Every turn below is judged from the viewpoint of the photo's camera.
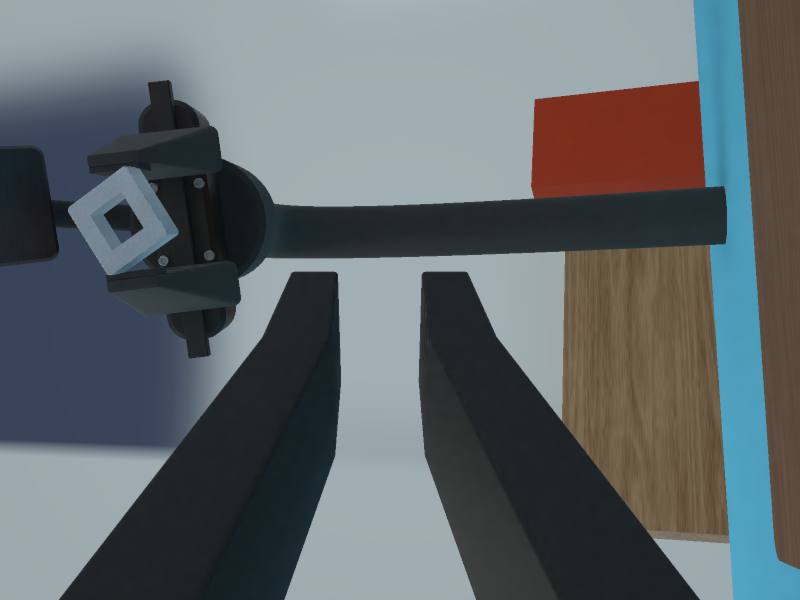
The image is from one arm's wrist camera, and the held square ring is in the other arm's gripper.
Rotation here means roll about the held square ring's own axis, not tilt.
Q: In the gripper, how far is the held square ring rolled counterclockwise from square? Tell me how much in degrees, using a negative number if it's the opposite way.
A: 26
